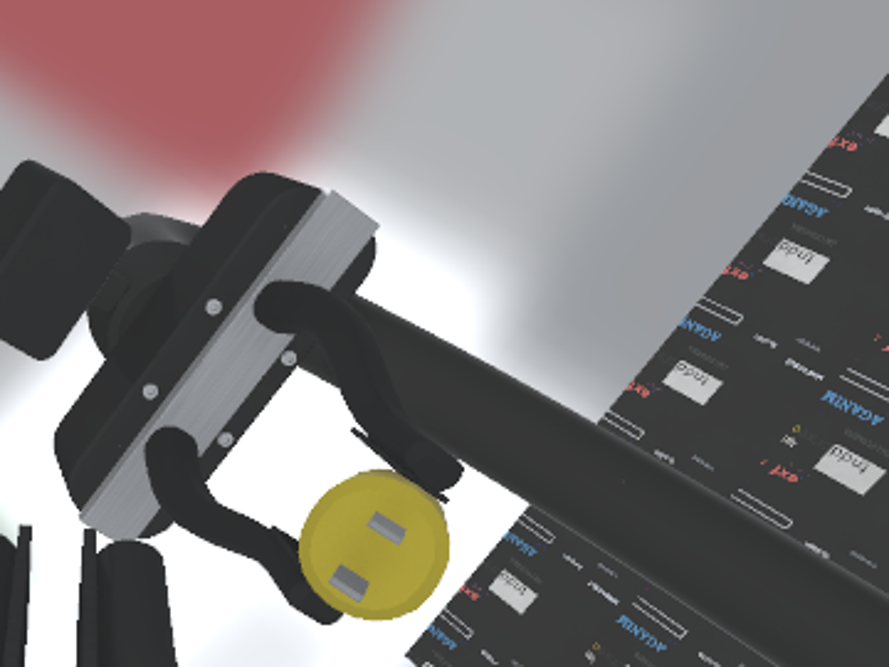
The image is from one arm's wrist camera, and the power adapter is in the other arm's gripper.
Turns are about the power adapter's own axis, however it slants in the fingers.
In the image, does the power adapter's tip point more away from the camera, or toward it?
Toward

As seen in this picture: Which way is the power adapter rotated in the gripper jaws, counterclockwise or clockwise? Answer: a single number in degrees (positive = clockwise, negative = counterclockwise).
-6

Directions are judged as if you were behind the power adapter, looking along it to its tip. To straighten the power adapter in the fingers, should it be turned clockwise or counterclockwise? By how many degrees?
Counterclockwise, 6 deg
